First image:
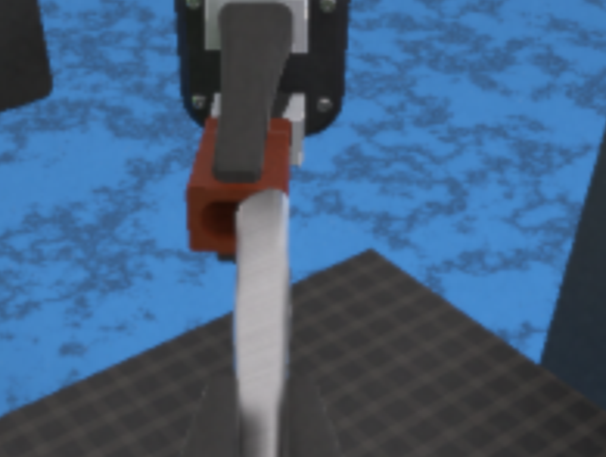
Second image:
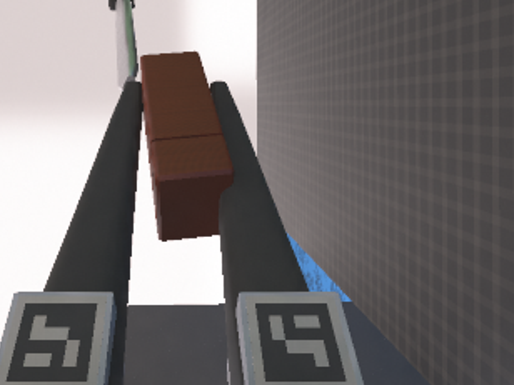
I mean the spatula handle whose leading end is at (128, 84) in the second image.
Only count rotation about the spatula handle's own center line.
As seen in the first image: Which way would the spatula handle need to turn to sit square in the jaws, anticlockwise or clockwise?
Clockwise
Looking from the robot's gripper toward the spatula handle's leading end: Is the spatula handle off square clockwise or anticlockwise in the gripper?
Anticlockwise
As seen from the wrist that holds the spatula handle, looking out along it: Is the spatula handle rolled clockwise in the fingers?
No
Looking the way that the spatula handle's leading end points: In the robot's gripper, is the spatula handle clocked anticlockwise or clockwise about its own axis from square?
Anticlockwise
